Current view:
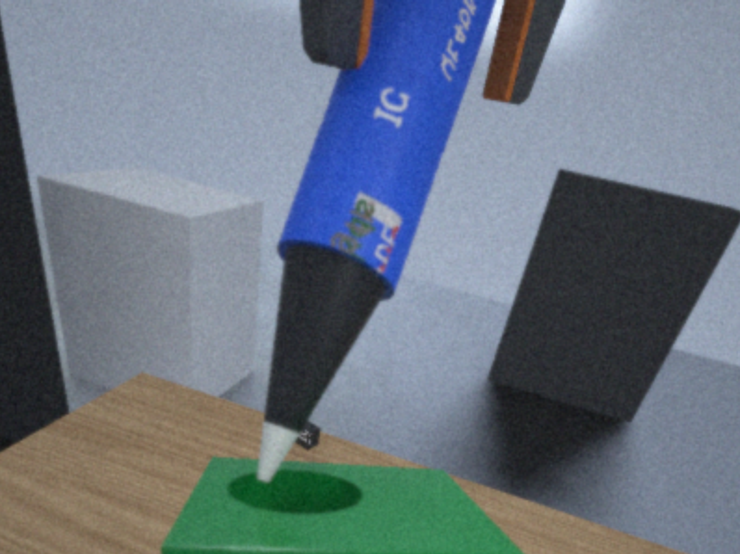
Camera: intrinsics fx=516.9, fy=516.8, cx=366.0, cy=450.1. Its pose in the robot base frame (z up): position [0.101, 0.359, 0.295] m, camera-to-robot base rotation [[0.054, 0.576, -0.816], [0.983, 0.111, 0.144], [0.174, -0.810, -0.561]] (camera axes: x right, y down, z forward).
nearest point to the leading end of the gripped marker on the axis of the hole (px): (297, 477)

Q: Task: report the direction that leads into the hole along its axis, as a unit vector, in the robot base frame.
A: [0.36, 0.05, -0.93]
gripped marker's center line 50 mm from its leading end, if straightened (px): (282, 105)

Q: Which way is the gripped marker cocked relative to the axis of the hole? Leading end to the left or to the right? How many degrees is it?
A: left, 15.8°

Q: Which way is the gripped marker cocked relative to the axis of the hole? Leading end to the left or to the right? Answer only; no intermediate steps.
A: left

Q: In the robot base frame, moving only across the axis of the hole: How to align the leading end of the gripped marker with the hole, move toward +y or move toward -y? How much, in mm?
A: +y, 5.1 mm
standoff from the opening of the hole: 2.0 mm

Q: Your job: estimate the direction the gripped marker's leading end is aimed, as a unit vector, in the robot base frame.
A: [0.55, -0.22, -0.81]

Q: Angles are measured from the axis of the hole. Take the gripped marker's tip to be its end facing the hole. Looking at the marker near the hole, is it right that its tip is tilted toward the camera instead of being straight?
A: Yes

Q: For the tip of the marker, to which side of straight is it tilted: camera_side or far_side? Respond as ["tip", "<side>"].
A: ["tip", "camera_side"]
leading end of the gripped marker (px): (263, 479)

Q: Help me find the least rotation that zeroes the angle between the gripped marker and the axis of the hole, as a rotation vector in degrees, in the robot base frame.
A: [14, 13, 6]
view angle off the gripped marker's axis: 84.9°

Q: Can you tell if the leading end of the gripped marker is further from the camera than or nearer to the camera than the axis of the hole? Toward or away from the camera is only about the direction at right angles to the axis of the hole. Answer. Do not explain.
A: nearer

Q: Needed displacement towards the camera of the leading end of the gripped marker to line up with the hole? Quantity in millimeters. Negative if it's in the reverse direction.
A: -2.3
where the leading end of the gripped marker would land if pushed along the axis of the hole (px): (262, 492)
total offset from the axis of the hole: 5.6 mm
